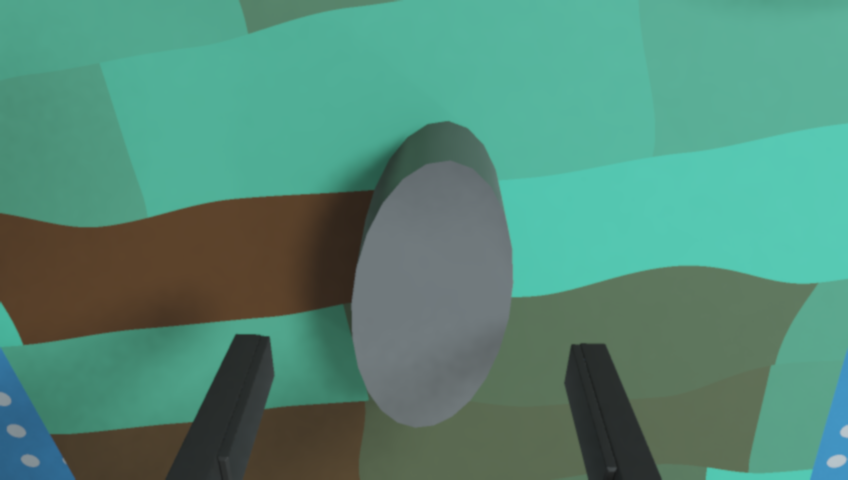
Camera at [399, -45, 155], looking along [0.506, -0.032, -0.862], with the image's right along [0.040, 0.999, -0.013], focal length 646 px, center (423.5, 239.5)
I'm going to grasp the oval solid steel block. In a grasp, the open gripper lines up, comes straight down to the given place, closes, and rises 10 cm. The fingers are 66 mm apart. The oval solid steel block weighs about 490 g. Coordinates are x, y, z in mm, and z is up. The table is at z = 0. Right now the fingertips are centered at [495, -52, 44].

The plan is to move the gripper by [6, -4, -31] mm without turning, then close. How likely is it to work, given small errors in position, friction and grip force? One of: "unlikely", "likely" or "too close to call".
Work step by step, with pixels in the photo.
Open fingertips: [287, 297] and [531, 304]
Their height above the table: 13 mm
Way in: clear.
The fingers overlap it by 12 mm from their tips.
Width at the pads: 39 mm
Once gripped, the pads press on it head-on.
Weight: about 490 g
Center of mass: [430, 282], 5 mm horizontally from the middle of where it's gripped
The pads can hold that.
Answer: likely
